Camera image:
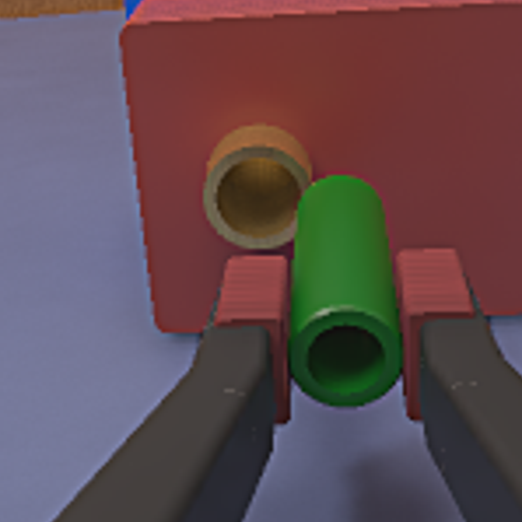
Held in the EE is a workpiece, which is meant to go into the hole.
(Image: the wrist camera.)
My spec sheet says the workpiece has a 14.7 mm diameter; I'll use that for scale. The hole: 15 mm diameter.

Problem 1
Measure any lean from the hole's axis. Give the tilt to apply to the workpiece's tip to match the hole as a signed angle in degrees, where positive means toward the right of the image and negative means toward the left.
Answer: -2.4°
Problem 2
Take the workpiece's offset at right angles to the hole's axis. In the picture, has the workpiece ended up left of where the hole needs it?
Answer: No
